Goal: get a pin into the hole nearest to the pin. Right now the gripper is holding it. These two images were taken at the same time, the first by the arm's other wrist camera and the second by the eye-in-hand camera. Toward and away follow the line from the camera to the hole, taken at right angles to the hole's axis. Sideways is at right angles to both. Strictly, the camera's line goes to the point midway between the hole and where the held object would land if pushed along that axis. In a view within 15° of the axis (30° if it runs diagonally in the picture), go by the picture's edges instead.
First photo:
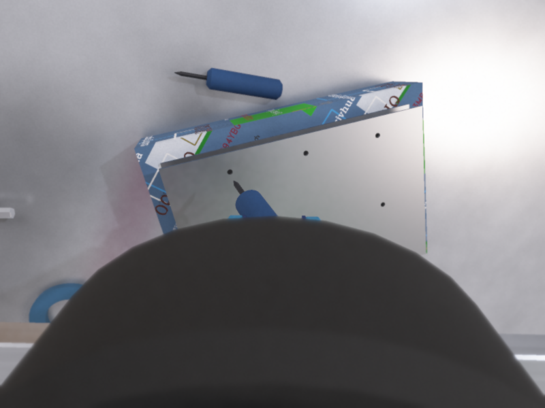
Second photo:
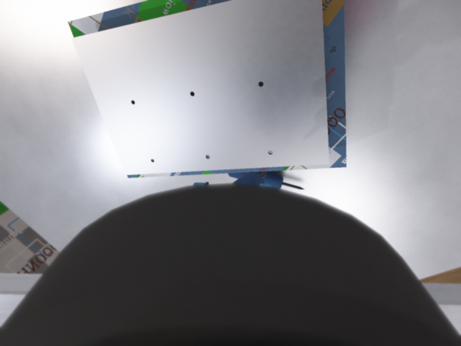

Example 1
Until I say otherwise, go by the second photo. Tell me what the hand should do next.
Tilt the pin's rear end 13° right and 10° farther from the camera, pivoting on its tip. Shift the pin 1.2 mm left and 1.4 mm closer to the camera. Then push it straight in.
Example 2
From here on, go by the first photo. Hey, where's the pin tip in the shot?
(233, 180)
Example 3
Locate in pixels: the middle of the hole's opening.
(229, 172)
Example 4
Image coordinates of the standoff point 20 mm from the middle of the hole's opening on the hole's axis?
(235, 183)
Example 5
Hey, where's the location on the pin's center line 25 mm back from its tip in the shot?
(254, 210)
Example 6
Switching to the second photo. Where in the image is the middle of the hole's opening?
(270, 152)
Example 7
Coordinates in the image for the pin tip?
(266, 172)
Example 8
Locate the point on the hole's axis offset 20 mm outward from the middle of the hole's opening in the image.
(265, 168)
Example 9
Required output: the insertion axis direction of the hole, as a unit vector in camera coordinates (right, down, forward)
[0.26, -0.49, 0.83]
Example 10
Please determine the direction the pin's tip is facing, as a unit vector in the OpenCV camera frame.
[0.43, -0.27, 0.86]
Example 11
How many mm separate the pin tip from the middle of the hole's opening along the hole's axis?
21.5 mm
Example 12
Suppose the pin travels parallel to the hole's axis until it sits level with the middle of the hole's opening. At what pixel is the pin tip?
(271, 155)
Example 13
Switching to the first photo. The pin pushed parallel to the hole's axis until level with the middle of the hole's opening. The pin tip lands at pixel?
(228, 169)
